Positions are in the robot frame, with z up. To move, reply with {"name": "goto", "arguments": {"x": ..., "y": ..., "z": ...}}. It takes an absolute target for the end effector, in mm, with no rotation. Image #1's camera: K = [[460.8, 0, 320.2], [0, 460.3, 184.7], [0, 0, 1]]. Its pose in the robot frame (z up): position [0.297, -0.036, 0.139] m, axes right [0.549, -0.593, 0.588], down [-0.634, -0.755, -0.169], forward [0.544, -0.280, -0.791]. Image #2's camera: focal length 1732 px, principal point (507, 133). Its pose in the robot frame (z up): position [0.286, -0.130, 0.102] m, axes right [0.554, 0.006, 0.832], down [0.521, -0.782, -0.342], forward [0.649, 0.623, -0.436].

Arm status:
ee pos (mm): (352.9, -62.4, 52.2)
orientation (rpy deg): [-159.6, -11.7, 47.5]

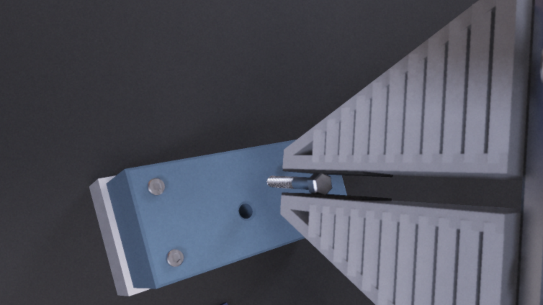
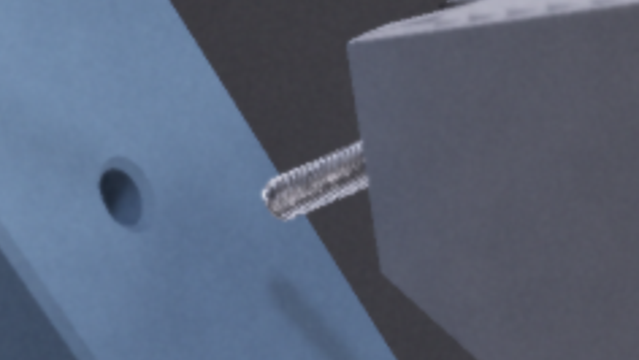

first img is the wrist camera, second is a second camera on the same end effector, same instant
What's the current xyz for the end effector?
(352.9, -62.4, 52.2)
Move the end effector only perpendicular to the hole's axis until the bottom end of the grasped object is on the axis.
{"name": "goto", "arguments": {"x": 344.9, "y": -64.5, "z": 52.2}}
